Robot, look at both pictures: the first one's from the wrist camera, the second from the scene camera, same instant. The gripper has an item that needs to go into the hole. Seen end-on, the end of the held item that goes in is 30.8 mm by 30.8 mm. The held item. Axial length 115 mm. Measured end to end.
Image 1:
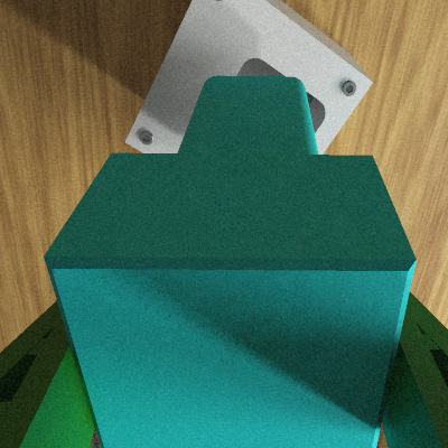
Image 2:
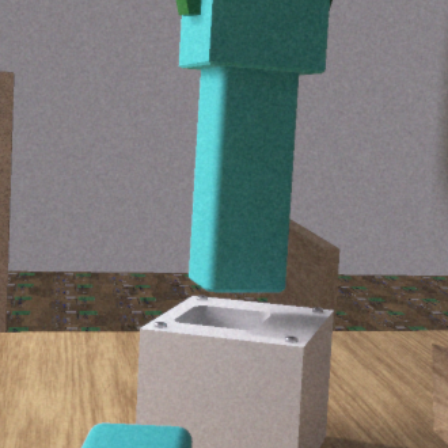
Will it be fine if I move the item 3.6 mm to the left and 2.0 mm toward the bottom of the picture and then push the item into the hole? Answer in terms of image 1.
No. That move goes the wrong way. Turn the item 32 degrees clockwise, as seen from its tail end. Move the item 3.6 mm to the right and 2.0 mm toward the bottom of the picture. Then slide it straight in.
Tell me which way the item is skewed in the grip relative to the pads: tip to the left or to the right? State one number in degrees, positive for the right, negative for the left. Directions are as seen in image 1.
2
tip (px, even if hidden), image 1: (254, 129)
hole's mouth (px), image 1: (265, 124)
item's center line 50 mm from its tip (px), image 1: (249, 197)
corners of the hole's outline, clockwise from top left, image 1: (250, 51), (331, 109), (278, 187), (201, 138)
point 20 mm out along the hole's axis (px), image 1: (266, 143)
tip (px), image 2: (236, 285)
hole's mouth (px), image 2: (223, 317)
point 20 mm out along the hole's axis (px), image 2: (226, 264)
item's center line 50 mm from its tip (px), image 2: (244, 152)
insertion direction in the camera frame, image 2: [-0.06, 0.99, 0.09]
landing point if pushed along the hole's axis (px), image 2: (234, 318)
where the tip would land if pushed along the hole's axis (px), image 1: (254, 118)
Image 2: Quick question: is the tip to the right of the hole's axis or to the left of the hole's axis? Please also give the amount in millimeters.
right, 4.1 mm
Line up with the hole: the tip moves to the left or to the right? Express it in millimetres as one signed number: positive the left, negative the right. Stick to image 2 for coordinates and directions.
4.1
